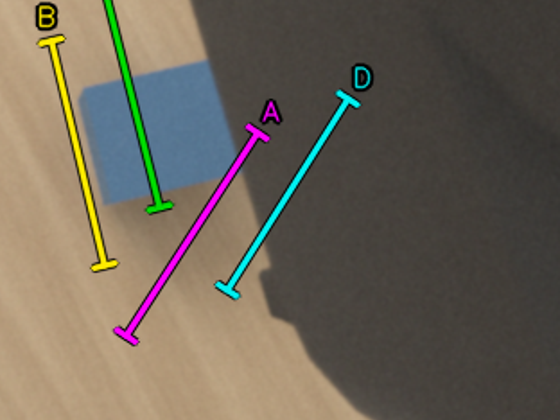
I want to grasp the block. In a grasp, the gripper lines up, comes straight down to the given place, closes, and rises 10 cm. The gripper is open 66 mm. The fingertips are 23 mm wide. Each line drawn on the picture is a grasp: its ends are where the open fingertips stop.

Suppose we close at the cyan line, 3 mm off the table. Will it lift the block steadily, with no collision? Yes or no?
No
